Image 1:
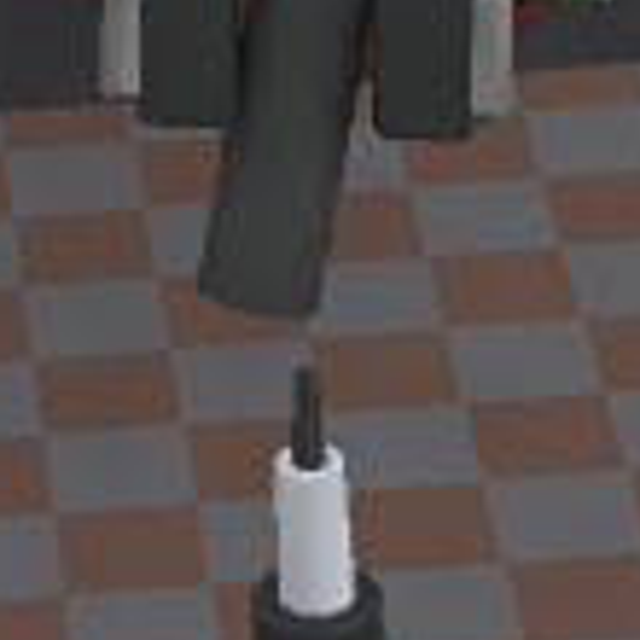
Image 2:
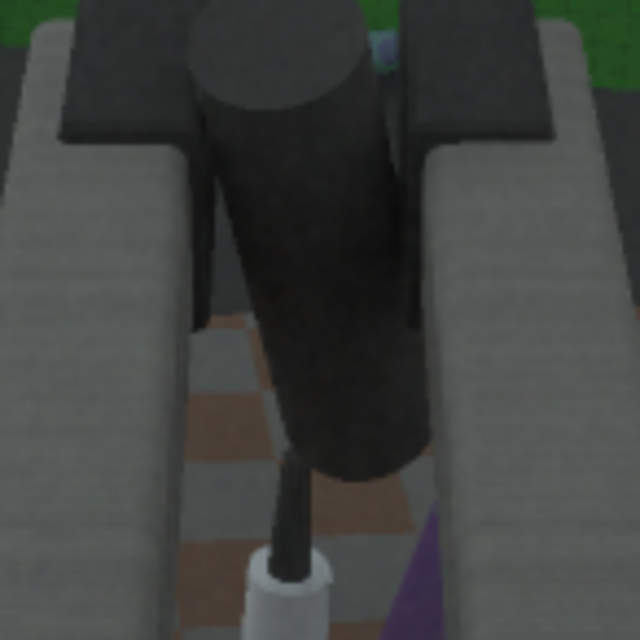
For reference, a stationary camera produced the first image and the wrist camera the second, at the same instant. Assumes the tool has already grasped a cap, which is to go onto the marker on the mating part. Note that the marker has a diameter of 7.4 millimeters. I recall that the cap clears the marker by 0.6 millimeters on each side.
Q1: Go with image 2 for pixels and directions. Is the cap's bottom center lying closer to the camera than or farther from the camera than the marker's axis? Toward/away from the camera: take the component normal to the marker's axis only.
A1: Closer

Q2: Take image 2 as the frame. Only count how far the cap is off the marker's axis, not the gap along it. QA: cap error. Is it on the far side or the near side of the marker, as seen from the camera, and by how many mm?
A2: Near side, 2.7 mm

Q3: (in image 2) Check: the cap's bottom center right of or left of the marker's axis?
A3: Right

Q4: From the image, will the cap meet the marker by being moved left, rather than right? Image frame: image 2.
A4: Yes

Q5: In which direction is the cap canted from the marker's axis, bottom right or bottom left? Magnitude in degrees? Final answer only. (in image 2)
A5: 11° right

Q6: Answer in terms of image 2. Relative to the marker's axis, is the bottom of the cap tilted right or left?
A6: Right

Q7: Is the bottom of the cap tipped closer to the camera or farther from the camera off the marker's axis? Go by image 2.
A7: Farther
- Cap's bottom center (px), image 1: (256, 303)
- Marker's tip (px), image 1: (305, 372)
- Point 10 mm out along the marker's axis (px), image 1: (300, 285)
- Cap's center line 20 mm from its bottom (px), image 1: (292, 106)
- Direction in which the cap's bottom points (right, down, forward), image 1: [-0.18, 0.98, 0.01]
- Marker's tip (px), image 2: (297, 455)
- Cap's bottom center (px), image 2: (361, 412)
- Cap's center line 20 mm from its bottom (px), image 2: (324, 250)
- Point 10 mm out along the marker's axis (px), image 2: (304, 342)
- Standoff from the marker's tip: 6.1 mm
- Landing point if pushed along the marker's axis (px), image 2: (356, 481)
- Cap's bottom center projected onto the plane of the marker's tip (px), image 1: (259, 356)

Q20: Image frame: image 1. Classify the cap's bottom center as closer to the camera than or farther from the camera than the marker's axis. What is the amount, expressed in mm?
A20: 3.3 mm farther

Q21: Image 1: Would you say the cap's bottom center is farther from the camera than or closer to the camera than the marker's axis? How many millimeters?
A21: 3.3 mm farther
